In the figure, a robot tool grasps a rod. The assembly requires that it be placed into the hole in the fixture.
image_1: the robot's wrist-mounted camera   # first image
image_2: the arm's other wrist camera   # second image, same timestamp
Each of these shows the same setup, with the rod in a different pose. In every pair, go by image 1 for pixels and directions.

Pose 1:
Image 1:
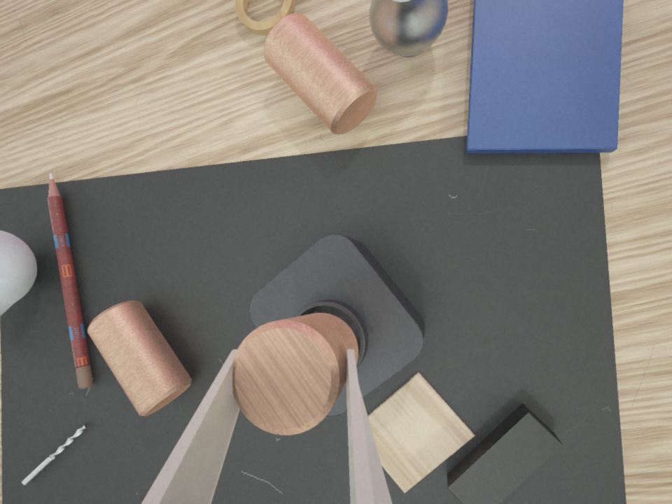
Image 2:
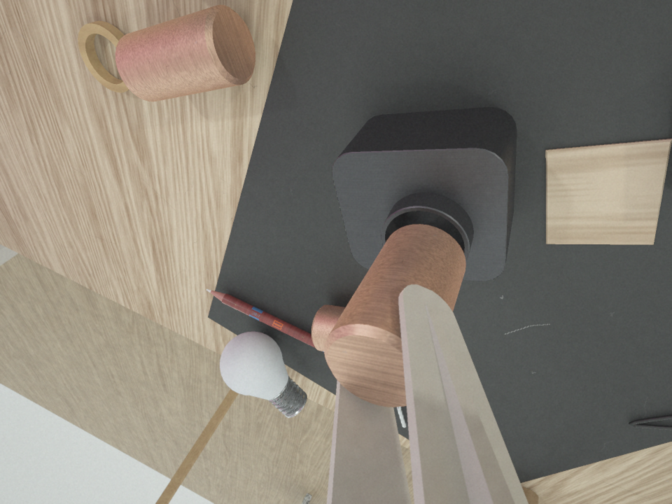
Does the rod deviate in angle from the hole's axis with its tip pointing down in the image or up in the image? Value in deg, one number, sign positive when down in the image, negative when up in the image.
4.1

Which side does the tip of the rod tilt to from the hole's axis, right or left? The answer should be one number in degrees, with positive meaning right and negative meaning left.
-4.9

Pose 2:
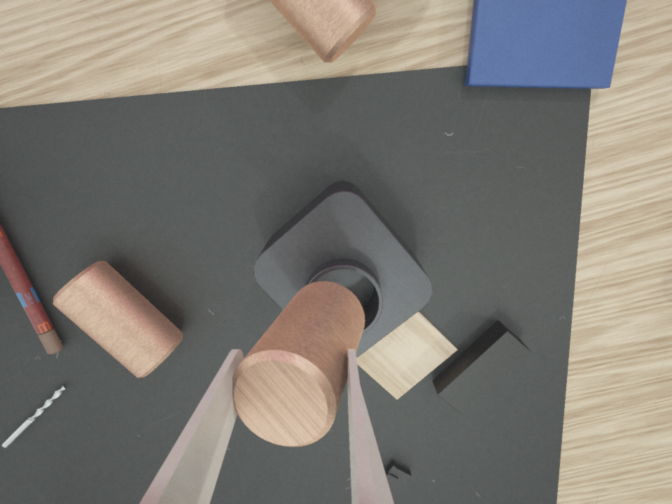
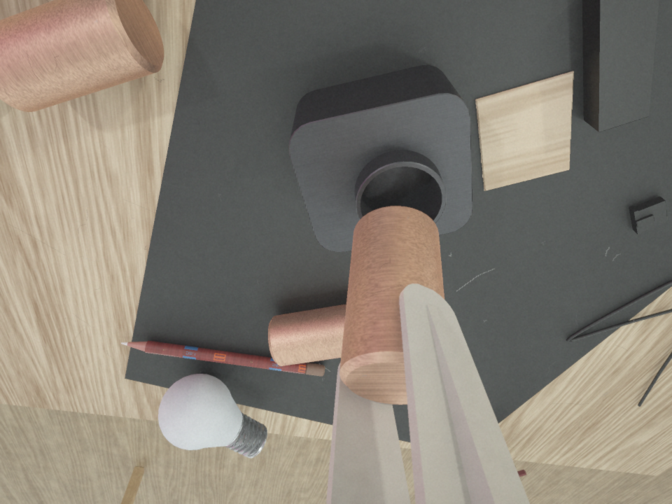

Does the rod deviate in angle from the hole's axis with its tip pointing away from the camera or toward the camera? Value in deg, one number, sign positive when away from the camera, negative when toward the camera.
0.2

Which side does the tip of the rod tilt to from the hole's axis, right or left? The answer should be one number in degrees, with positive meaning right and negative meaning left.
11.9

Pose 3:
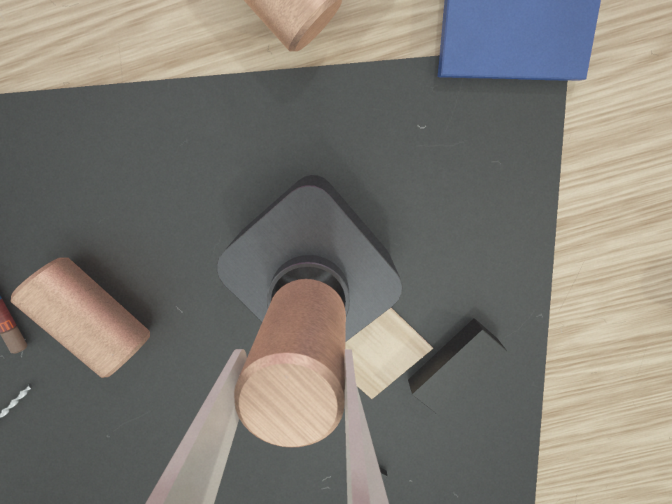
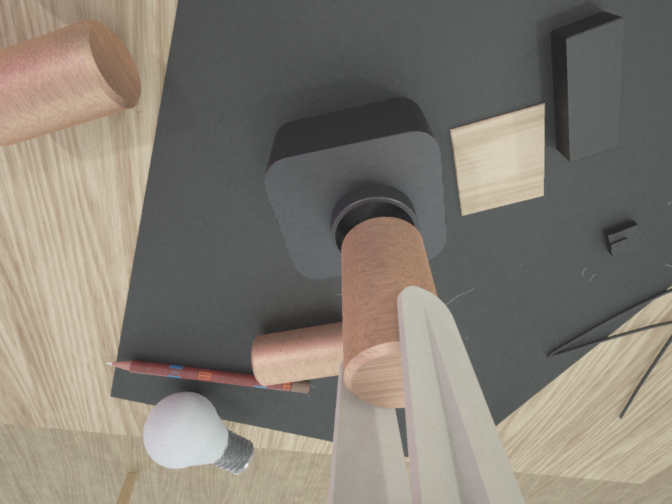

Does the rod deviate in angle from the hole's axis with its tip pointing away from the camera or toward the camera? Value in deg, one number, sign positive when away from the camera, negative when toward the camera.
-0.6

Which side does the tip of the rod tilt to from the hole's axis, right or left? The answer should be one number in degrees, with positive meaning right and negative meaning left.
1.9

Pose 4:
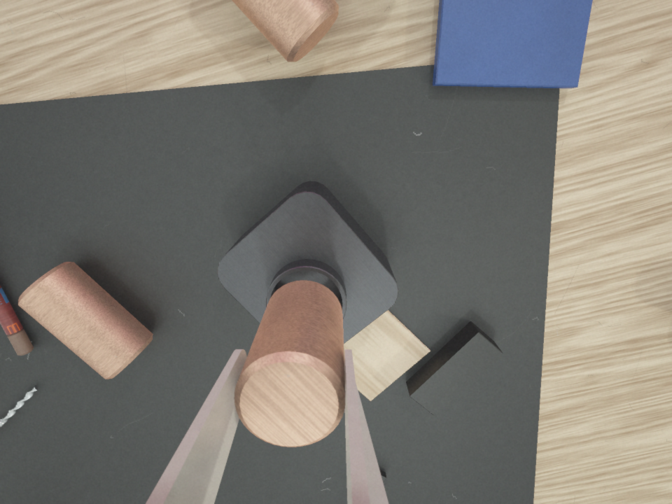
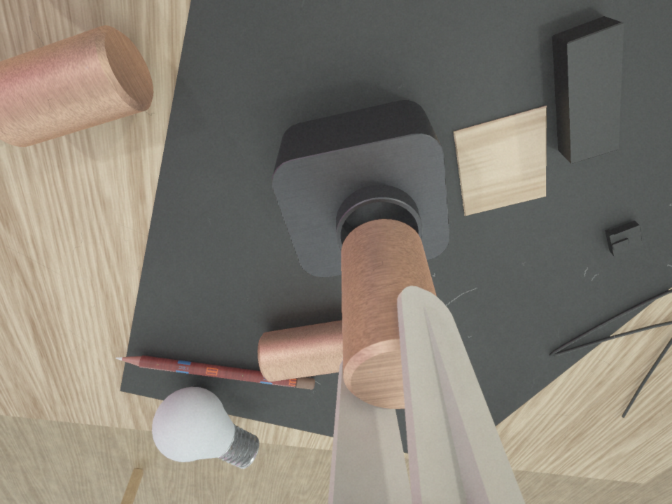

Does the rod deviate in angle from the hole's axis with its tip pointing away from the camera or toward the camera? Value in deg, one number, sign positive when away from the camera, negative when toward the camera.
0.0

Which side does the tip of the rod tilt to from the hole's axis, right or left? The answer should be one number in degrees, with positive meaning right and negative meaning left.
0.0
